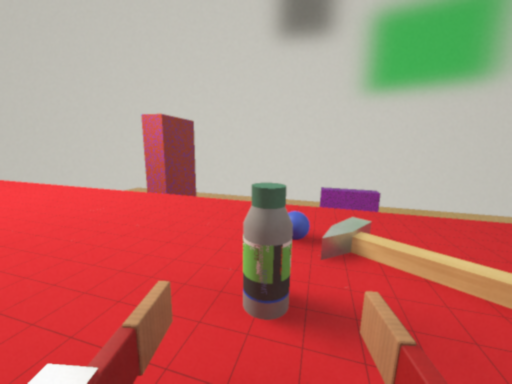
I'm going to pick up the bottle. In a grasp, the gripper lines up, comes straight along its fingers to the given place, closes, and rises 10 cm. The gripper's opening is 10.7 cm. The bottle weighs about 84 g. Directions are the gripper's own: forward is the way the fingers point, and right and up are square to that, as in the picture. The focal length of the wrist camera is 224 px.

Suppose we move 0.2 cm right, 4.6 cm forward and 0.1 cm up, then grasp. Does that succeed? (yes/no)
no

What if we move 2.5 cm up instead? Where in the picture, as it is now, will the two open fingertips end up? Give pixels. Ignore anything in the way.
(169, 261) and (367, 270)

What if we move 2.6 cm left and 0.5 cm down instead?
(128, 307) and (312, 318)

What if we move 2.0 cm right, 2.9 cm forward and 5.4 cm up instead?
(216, 200) and (385, 205)

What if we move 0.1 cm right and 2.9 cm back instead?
(147, 346) and (393, 362)

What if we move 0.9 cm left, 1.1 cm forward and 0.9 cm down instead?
(165, 301) and (337, 310)

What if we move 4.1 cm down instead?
(175, 361) and (354, 374)
